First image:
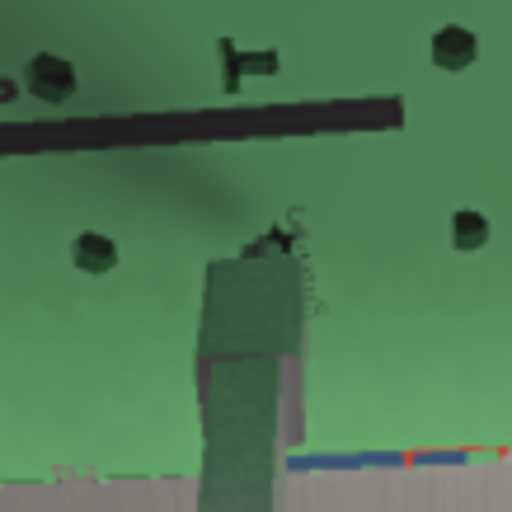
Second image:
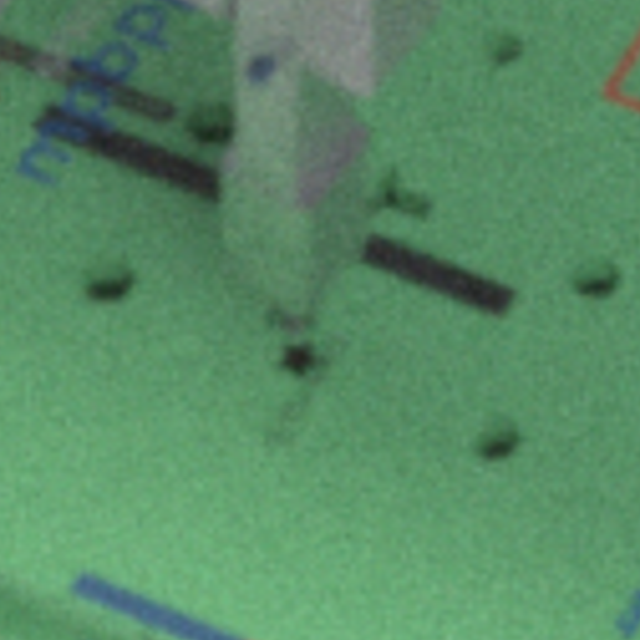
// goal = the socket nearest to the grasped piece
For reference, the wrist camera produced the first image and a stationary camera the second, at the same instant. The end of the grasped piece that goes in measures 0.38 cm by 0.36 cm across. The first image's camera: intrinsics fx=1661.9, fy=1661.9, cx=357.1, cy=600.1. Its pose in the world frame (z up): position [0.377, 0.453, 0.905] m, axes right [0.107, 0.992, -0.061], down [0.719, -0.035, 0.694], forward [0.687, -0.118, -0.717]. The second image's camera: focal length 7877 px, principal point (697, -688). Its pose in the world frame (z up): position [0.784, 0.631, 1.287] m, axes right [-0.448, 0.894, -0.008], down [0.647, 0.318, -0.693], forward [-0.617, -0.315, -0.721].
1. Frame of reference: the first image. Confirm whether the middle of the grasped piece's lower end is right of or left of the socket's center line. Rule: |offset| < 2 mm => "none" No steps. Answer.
none
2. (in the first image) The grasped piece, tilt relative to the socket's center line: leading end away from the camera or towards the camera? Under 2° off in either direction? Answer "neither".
neither
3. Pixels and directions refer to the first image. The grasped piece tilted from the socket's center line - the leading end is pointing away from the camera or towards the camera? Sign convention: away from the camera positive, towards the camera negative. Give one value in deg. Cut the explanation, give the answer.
1
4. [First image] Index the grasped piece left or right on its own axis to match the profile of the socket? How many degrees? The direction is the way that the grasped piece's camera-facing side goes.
left, 4°
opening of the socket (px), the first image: (277, 242)
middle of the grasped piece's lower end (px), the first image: (262, 249)
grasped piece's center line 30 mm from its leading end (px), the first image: (247, 452)
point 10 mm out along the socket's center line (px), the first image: (266, 302)
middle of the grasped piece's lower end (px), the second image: (293, 321)
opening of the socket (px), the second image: (298, 358)
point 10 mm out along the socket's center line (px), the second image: (292, 283)
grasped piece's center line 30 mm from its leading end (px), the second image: (296, 98)
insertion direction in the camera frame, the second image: [0.01, 0.69, 0.72]
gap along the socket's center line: 3.0 mm
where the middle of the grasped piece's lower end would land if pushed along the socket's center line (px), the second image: (294, 344)
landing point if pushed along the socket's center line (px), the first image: (266, 232)
